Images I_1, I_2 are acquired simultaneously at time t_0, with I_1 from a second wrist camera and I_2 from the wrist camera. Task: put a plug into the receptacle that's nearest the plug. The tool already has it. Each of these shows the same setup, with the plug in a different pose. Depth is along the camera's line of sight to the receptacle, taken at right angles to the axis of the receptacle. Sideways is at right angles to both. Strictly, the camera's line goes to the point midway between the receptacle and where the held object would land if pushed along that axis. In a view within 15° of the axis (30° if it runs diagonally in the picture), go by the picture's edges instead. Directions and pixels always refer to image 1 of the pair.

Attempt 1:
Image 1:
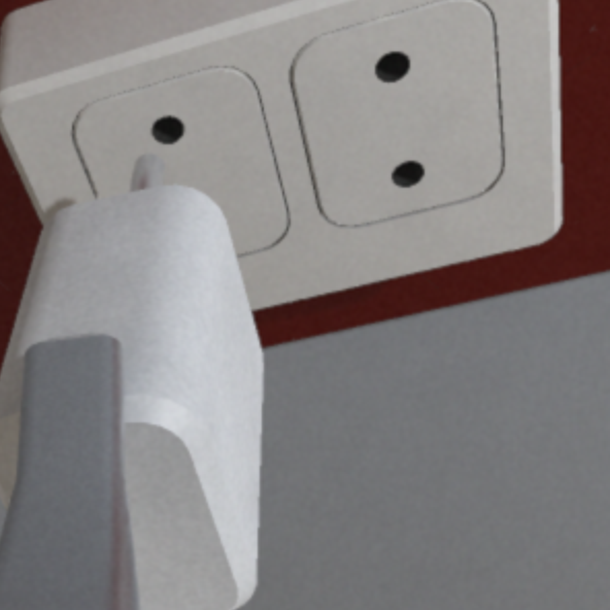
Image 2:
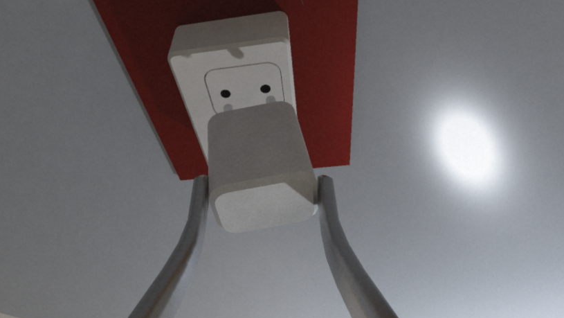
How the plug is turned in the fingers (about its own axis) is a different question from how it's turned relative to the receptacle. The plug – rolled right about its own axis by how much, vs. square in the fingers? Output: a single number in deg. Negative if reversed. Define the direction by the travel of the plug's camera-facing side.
-8
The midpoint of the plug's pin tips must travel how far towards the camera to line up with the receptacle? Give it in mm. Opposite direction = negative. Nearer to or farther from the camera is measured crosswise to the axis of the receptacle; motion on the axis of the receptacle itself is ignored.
-1.9
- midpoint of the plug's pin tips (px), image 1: [167, 222]
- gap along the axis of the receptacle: 12.2 mm

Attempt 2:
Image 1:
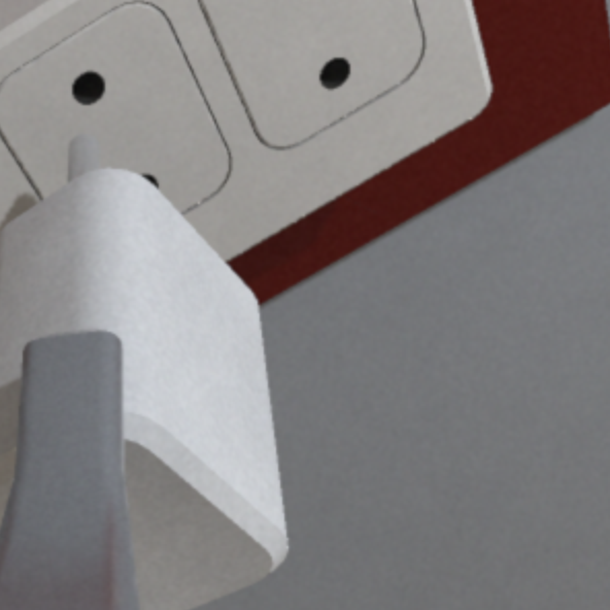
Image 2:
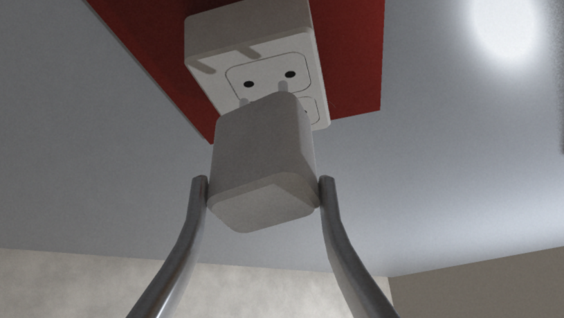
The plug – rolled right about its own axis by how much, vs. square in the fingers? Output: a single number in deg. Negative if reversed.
-28
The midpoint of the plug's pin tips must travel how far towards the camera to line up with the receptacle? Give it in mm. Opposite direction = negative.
2.8
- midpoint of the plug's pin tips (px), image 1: [126, 189]
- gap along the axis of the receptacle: 8.0 mm

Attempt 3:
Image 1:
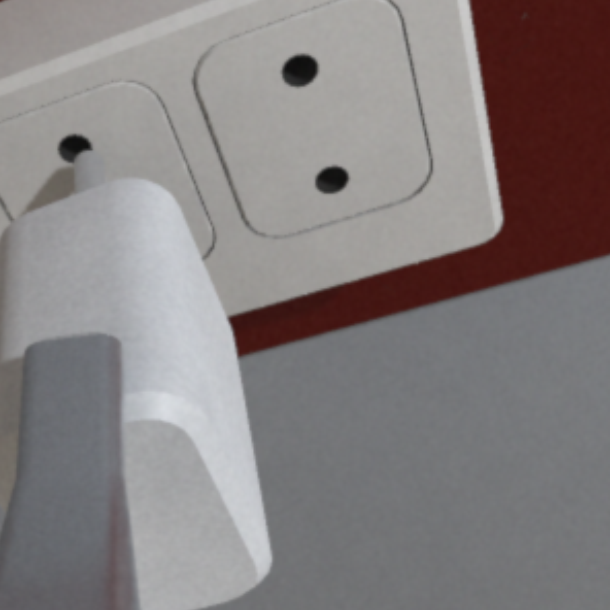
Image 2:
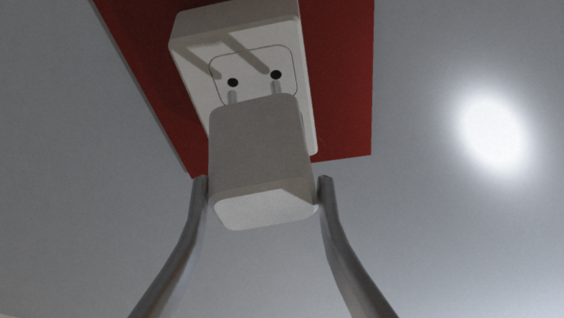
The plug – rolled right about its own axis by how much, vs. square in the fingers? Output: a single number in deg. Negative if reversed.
-12
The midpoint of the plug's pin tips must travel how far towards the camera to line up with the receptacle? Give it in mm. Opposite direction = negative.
-0.1
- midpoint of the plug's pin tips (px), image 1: [114, 215]
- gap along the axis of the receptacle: 3.9 mm

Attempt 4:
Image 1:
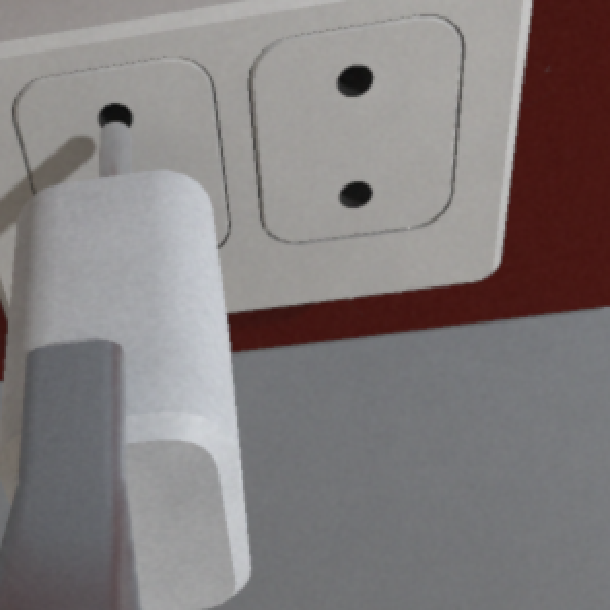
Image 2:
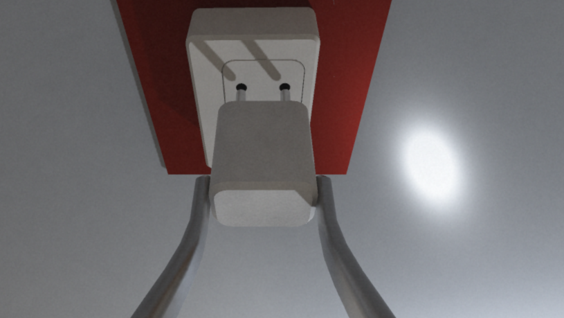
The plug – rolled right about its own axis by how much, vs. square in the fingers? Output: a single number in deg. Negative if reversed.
0
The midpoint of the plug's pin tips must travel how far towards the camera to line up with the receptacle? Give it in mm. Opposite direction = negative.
0.0
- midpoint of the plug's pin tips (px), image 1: [126, 189]
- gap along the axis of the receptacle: 3.5 mm
